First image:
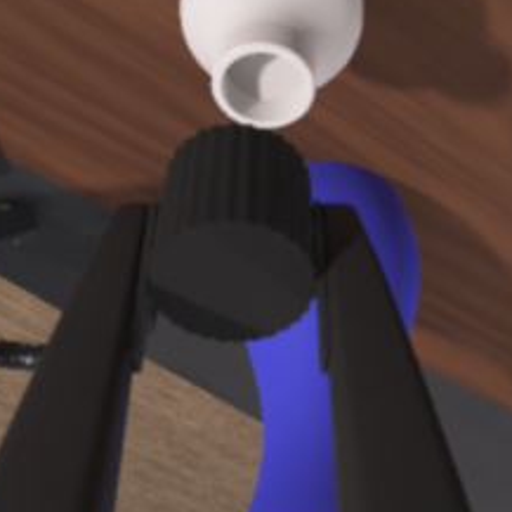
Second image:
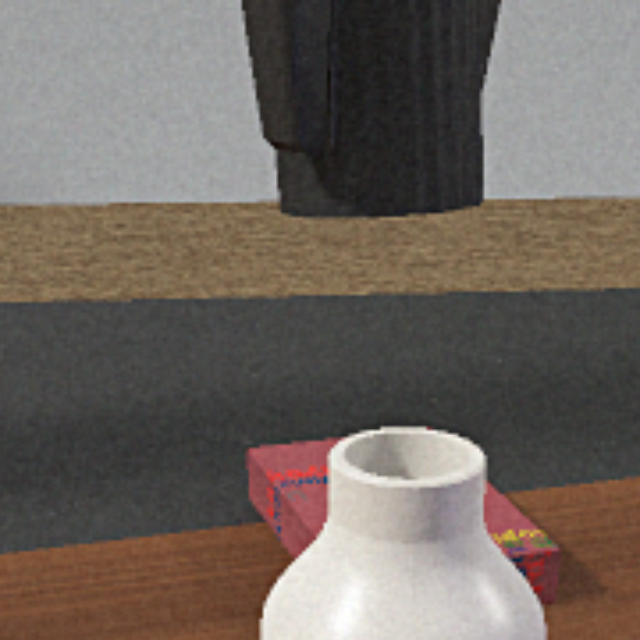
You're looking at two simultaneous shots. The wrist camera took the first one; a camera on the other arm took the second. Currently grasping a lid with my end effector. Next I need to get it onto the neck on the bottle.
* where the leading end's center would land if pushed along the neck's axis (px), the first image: [252, 75]
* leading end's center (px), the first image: [238, 185]
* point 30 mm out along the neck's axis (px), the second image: [412, 252]
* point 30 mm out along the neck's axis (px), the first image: [252, 178]
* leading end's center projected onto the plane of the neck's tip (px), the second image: [379, 453]
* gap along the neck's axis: 36 mm
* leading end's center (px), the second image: [382, 206]
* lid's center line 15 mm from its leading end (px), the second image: [375, 87]
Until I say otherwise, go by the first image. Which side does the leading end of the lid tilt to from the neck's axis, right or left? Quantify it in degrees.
2.7° left
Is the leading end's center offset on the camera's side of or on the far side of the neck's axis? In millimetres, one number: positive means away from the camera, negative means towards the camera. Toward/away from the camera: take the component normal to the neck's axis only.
-3
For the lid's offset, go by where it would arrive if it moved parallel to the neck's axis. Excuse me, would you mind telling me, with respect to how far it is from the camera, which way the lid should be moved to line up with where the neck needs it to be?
Farther from the camera
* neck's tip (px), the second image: [407, 454]
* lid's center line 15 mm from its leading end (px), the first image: [235, 234]
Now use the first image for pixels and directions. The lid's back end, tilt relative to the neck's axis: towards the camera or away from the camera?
towards
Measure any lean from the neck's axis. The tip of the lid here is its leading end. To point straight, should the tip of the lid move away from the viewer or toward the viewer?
toward
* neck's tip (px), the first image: [263, 88]
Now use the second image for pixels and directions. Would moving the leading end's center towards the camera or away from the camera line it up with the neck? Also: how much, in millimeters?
0 mm
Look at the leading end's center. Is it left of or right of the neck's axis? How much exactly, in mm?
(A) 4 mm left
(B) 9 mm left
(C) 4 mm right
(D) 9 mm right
A
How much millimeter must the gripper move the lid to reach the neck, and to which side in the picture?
4 mm to the right
